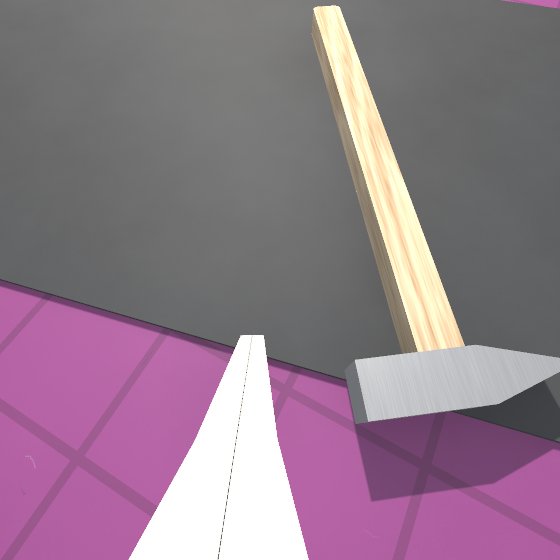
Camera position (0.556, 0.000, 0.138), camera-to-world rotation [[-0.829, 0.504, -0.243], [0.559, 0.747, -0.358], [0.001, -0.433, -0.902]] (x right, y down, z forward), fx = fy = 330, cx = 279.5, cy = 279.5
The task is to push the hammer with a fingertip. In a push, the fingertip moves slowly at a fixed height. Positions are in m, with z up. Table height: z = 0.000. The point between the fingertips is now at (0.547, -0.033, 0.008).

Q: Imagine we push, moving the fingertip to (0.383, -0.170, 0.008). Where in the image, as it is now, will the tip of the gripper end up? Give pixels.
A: (353, 44)

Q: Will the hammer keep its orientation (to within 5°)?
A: No.
